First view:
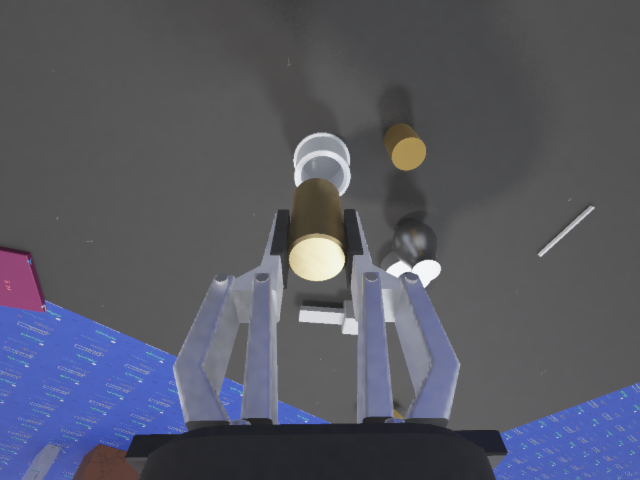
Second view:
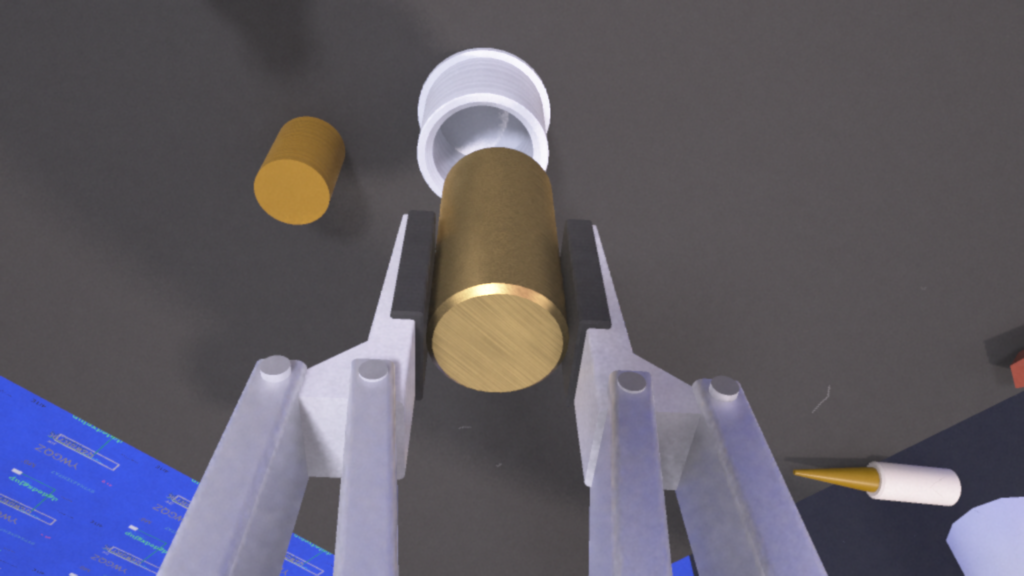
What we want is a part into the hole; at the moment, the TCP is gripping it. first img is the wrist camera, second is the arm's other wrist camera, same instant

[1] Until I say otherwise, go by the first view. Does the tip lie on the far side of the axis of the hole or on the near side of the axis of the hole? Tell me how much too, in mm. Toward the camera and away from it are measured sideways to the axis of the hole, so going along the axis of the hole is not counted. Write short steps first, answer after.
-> The first view: tip at [316, 198], hole at [322, 177]
The second view: tip at [497, 194], hole at [482, 156]
Let g be the gap along the axis, d the offset away from the first view's camera, and s the offset to the right in the first view
s ≈ -3.9 mm
In the first view it looks 11.9 mm out along the axis: 0.42 g + 0.91 d + 0.02 s = 11.9
In the second view it looks 9.3 mm out along the axis: 0.45 g - 0.89 d - 0.01 s = 9.3
Solving: g = 24.4 mm, d = 1.9 mm
=> Far side, 1.9 mm
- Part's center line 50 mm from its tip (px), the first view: [316, 249]
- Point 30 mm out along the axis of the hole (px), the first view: [323, 200]
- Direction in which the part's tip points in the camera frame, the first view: [-0.01, -0.59, 0.80]
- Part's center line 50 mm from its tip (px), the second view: [497, 319]
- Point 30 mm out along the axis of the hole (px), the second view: [481, 212]
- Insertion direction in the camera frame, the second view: [-0.01, -0.61, 0.80]
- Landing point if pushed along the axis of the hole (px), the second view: [497, 150]
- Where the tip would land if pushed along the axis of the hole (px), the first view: [316, 180]
